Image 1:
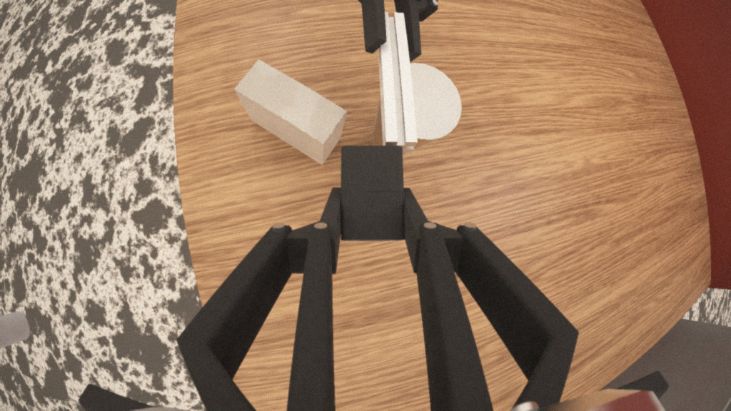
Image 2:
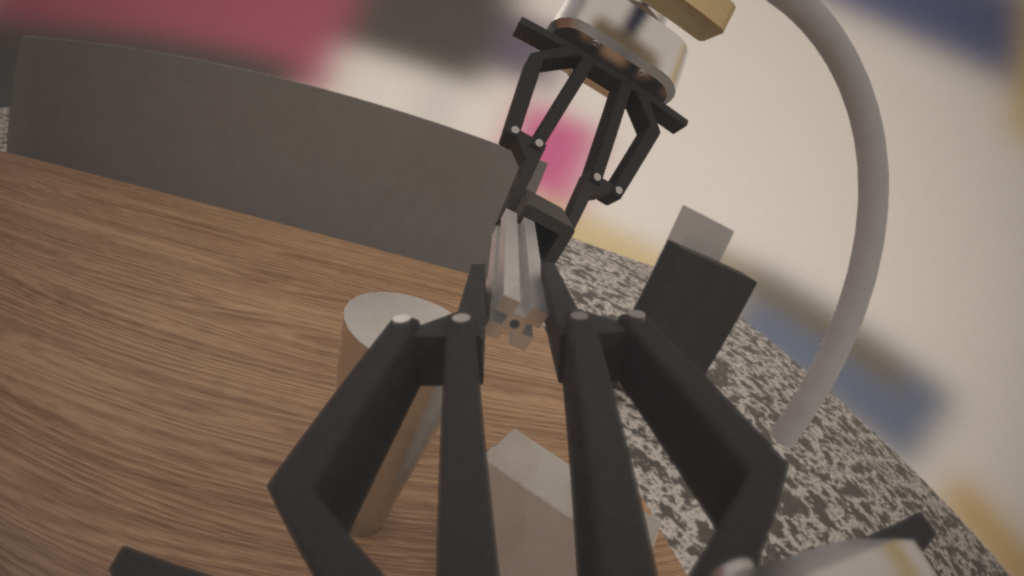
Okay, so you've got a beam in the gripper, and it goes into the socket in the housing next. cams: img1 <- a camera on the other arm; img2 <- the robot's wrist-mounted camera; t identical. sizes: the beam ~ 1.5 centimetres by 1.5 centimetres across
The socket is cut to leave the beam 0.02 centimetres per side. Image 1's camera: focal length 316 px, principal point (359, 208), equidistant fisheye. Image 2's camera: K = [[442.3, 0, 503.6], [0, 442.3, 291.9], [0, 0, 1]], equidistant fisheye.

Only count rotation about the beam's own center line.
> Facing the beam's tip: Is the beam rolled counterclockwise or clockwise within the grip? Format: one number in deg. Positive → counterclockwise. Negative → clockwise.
27
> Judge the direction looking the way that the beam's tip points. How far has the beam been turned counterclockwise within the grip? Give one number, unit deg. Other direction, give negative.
-27
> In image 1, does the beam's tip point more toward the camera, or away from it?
toward
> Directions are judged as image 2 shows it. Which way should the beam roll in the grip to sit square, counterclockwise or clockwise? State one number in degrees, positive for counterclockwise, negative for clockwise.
27
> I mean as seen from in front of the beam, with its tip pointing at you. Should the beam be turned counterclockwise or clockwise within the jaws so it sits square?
clockwise
